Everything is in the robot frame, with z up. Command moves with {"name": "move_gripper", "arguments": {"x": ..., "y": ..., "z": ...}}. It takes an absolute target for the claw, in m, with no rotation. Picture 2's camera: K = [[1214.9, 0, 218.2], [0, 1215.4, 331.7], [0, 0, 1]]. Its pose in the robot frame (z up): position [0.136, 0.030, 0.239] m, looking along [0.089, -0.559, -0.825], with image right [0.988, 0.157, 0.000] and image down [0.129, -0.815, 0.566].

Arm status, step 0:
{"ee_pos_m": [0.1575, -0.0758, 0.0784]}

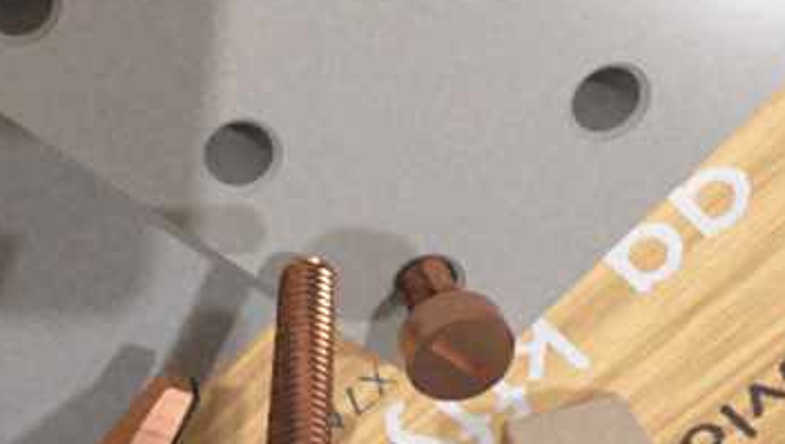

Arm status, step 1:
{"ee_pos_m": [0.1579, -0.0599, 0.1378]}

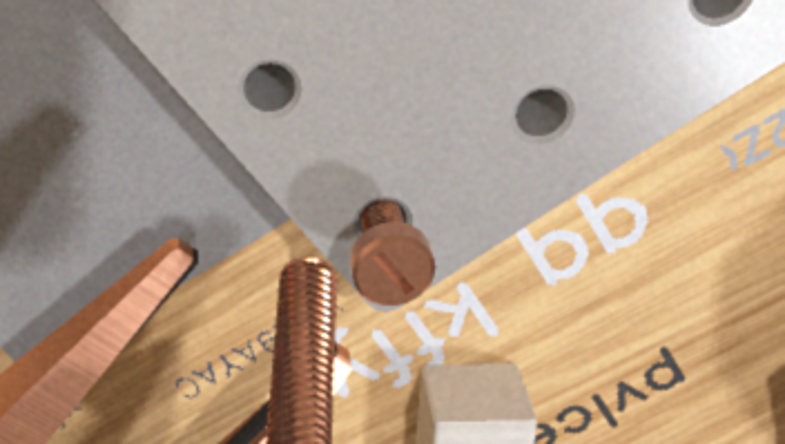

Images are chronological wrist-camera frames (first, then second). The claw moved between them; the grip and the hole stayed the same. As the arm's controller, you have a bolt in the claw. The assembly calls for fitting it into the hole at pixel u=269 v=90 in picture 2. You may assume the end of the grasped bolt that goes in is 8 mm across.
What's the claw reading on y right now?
-0.0599
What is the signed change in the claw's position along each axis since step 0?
[0.0004, 0.0159, 0.0594]
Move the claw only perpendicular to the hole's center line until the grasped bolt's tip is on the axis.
{"name": "move_gripper", "arguments": {"x": 0.1556, "y": -0.0631, "z": 0.1378}}
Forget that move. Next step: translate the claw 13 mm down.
{"name": "move_gripper", "arguments": {"x": 0.1579, "y": -0.0599, "z": 0.1248}}
